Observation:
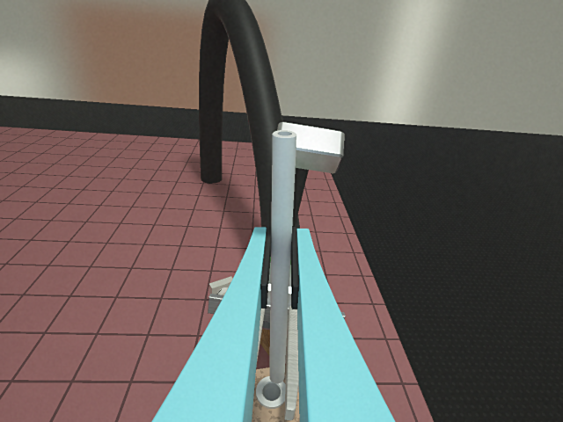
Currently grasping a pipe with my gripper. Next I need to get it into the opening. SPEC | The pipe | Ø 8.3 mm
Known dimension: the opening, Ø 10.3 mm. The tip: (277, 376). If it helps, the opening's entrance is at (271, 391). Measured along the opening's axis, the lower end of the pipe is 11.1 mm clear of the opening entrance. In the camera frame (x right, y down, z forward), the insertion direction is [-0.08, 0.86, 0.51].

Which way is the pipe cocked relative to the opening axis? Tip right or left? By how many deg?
Right, 3°
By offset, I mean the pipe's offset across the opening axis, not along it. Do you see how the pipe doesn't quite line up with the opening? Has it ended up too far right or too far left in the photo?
It's ended up too far right.
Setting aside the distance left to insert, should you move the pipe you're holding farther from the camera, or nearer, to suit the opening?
Nearer
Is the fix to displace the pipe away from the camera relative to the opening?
No
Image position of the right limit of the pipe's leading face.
(284, 377)
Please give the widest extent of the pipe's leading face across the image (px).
15 px
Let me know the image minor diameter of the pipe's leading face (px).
14 px
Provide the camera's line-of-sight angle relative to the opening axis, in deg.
31°
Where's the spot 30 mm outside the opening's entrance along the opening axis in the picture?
(275, 357)
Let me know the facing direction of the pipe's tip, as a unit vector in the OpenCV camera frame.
[-0.03, 0.86, 0.51]
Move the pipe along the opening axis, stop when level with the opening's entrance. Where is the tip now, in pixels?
(275, 388)
